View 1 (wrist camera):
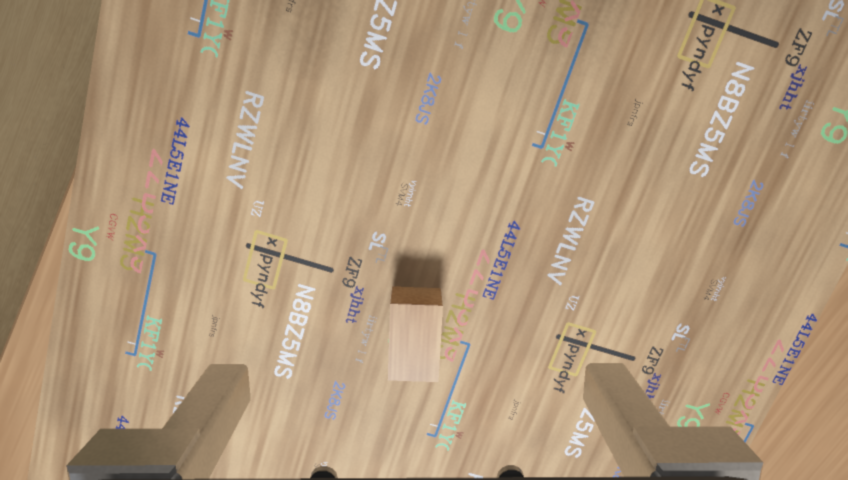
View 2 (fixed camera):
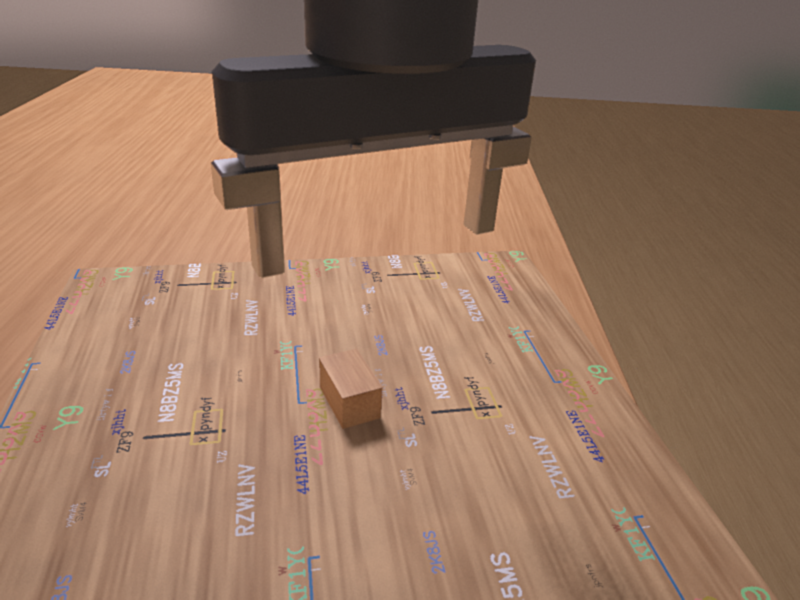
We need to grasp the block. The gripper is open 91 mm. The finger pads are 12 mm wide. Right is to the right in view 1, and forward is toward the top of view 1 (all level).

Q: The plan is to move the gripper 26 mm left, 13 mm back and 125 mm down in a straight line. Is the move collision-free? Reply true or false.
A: false
